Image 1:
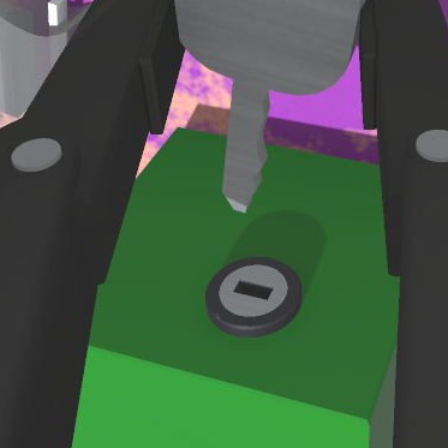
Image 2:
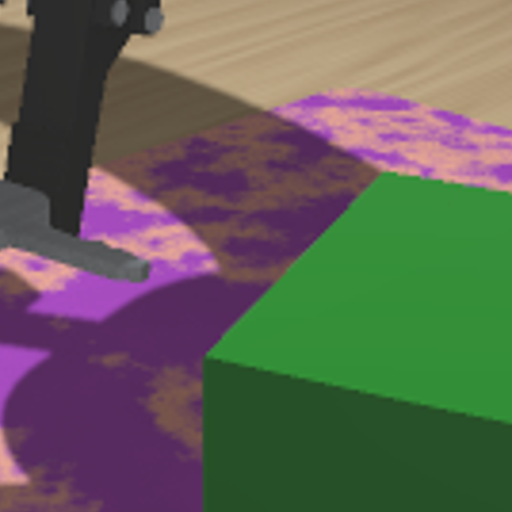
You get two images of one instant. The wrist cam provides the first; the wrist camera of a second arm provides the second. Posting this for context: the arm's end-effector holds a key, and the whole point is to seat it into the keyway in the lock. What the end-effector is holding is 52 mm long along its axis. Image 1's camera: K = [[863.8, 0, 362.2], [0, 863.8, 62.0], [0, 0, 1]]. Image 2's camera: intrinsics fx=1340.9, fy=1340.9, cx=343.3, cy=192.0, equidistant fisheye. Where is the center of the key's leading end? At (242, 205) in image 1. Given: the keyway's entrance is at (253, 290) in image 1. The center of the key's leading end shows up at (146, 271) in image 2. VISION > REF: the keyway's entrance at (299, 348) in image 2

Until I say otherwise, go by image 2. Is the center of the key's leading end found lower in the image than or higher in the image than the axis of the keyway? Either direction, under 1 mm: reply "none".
Higher
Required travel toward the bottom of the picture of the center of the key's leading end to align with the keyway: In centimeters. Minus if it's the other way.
+0.63
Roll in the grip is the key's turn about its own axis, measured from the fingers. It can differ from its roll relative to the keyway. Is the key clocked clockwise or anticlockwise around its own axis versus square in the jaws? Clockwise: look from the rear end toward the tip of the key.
Clockwise
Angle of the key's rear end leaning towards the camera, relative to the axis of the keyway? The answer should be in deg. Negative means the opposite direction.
-9
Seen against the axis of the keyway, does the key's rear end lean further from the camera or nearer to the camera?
Further
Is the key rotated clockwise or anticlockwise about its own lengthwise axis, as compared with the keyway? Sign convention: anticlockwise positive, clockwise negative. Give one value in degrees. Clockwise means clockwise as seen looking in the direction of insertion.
+3
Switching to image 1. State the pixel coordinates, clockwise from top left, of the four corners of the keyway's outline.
(239, 279), (274, 287), (267, 300), (232, 292)
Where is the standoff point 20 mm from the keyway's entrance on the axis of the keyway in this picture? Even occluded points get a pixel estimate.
(245, 207)
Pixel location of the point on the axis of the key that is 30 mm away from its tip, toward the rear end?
(260, 53)
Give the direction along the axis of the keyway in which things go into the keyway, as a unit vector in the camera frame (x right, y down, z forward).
[0.00, 0.84, 0.54]
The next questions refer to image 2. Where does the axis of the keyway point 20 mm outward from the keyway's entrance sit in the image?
(174, 320)
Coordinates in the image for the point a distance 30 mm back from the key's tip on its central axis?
(1, 225)
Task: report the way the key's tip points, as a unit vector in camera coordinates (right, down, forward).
[0.87, 0.22, -0.44]
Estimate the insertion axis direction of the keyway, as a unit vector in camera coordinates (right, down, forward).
[0.94, 0.17, -0.29]
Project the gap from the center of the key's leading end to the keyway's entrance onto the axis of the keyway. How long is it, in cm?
2.61 cm
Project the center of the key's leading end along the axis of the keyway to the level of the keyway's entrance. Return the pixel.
(307, 305)
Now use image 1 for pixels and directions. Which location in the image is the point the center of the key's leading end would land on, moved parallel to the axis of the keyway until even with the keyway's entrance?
(253, 317)
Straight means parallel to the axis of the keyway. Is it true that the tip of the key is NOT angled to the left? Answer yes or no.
no
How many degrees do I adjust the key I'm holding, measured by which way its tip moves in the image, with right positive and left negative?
9°
